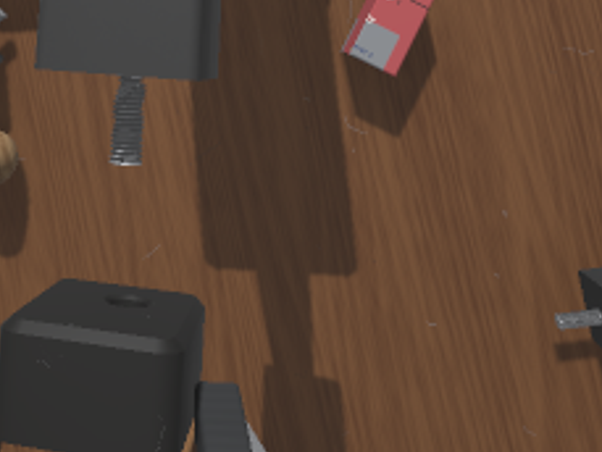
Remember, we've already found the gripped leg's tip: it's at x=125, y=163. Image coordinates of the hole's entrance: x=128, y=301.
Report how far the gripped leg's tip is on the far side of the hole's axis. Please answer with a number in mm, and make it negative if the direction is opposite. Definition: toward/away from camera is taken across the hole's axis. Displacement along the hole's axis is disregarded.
0
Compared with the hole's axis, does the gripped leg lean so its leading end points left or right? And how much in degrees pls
right, 1 deg
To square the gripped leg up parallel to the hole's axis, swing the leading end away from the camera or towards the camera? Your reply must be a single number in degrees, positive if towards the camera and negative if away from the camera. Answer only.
3
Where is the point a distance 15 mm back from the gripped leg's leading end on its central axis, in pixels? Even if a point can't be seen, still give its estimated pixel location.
x=130, y=77
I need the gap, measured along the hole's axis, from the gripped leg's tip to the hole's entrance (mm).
23 mm
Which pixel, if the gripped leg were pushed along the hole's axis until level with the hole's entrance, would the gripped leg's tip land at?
x=115, y=299
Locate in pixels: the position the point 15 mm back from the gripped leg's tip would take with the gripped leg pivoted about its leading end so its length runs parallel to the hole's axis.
x=131, y=77
